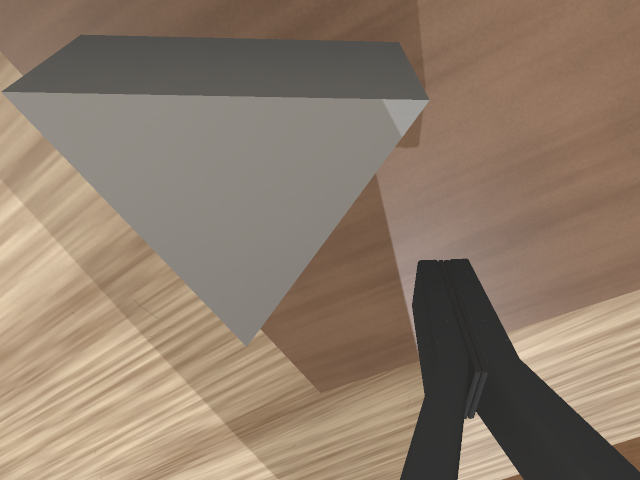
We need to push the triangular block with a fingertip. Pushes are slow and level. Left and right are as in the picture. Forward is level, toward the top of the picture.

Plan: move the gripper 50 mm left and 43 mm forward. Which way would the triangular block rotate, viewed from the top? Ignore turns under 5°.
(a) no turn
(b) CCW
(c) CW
b

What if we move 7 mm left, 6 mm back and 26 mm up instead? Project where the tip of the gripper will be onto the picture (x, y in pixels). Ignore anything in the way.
(428, 393)
